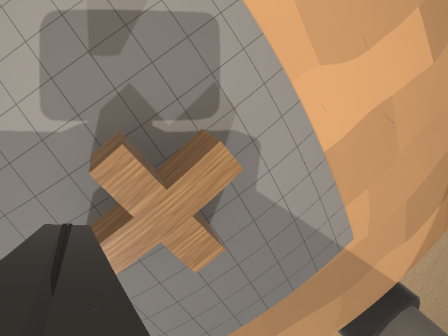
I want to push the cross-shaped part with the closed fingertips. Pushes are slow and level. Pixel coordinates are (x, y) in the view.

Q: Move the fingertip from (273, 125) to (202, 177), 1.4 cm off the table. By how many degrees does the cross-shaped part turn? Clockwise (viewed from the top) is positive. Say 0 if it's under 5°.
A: 0

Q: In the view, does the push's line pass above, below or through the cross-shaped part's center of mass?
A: Through it

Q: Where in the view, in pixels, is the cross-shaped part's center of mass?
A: (158, 204)
